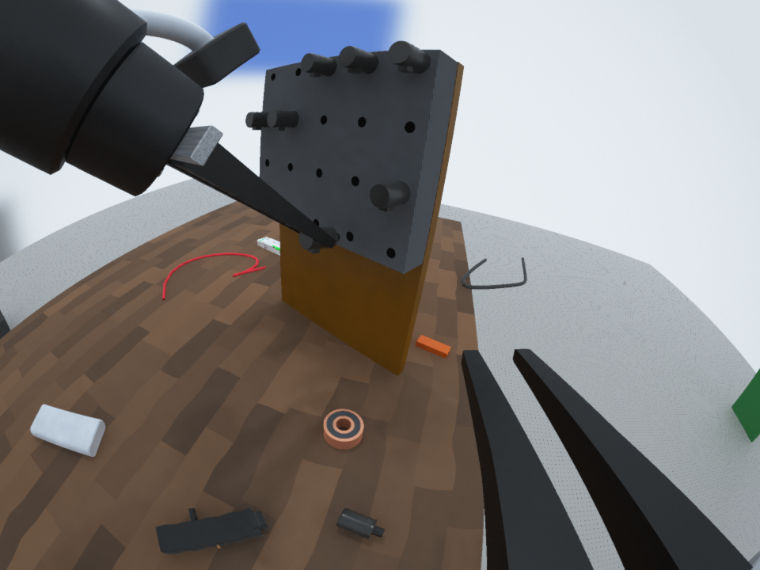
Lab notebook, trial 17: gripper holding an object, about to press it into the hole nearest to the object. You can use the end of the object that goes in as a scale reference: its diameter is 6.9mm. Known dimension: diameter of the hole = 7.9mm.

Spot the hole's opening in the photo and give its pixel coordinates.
(349, 236)
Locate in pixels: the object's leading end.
(336, 236)
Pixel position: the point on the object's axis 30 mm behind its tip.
(305, 238)
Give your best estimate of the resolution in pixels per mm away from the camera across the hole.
0.9
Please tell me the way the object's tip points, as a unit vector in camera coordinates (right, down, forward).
[0.60, -0.15, 0.79]
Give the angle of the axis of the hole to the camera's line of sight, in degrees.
45°
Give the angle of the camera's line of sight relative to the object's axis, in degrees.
45°
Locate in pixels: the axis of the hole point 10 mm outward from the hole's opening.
(340, 239)
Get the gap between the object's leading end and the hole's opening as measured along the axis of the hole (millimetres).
14 mm
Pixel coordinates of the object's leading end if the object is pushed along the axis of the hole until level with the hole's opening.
(349, 233)
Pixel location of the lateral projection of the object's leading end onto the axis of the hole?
(337, 240)
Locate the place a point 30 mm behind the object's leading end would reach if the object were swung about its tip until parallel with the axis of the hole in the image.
(306, 246)
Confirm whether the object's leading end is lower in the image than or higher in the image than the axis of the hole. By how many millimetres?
Higher, 3 mm
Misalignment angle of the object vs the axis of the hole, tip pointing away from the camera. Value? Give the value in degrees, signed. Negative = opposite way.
3
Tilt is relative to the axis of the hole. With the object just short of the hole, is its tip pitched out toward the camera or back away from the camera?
Back away from the camera
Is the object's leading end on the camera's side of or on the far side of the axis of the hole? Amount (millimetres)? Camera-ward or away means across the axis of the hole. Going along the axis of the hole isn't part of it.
0 mm
